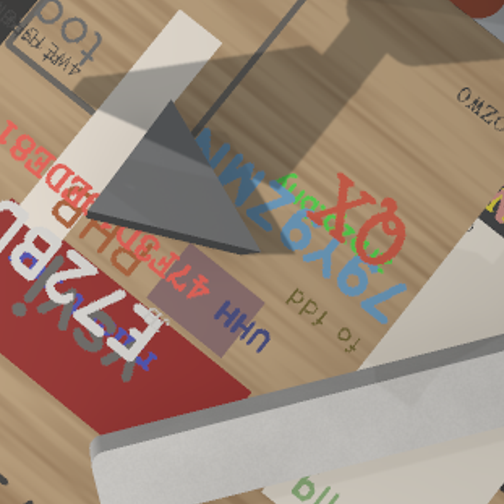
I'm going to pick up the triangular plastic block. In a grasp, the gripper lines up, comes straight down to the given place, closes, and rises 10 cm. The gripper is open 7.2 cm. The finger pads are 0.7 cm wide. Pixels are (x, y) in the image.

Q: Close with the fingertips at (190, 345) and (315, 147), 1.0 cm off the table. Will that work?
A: Yes
